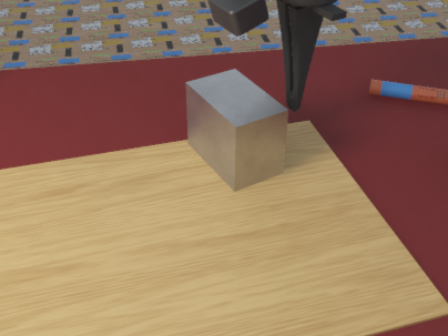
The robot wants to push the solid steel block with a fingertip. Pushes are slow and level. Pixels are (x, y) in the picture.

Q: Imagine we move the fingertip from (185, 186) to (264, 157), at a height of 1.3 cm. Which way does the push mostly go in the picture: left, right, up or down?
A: right

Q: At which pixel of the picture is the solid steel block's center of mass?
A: (234, 128)

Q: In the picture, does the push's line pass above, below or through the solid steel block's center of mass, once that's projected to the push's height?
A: Below it

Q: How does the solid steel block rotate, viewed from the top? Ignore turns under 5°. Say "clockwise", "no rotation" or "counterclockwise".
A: counterclockwise
